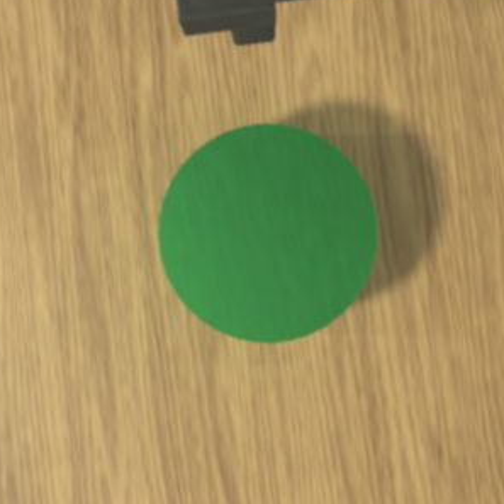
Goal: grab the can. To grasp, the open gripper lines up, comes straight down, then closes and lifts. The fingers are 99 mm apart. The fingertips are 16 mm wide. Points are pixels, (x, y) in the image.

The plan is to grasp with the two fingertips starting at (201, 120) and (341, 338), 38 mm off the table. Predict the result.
The fingers miss it, and close on air.
